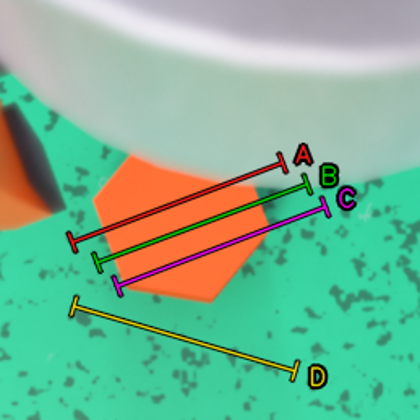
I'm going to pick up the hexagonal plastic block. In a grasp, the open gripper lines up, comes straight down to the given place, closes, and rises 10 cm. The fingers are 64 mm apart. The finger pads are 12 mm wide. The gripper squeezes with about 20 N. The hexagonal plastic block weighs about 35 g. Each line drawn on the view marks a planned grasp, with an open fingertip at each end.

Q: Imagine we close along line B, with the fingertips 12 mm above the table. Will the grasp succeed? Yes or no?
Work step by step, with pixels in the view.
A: Open fingertips: (97, 262) and (307, 184)
Way in: clear.
The fingers overlap it by 12 mm from their tips.
Width at the pads: 42 mm
Once gripped, the pads press on it head-on.
Weight: about 35 g
Center of mass: (181, 220), 3 mm horizontally from the middle of where it's gripped
The pads can hold that.
Answer: Yes
